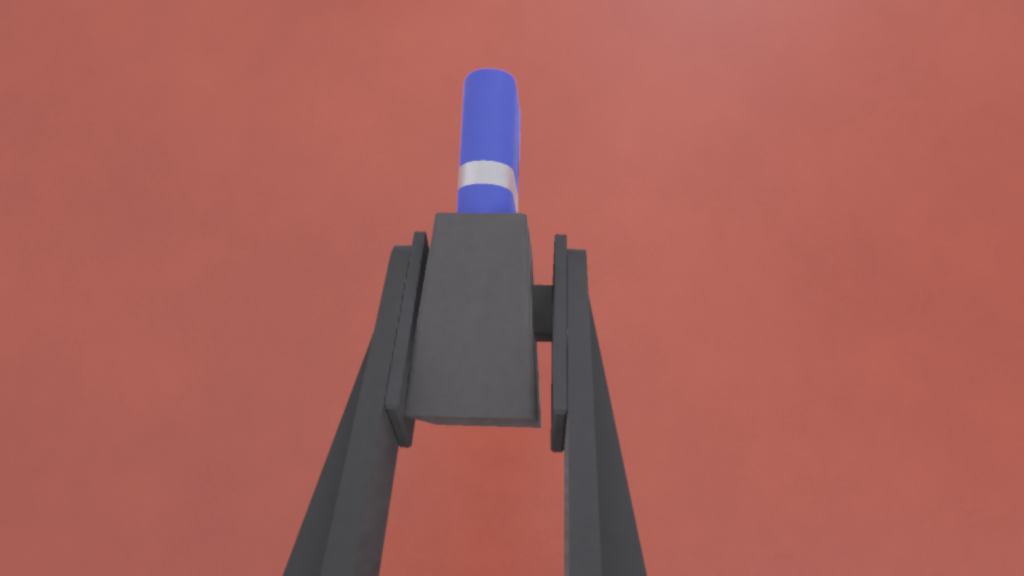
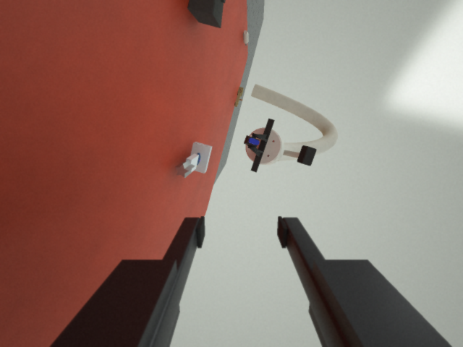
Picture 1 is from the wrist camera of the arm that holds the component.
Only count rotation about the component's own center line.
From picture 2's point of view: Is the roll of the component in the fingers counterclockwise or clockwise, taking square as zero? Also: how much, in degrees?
2 deg clockwise
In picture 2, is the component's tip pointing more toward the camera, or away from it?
toward
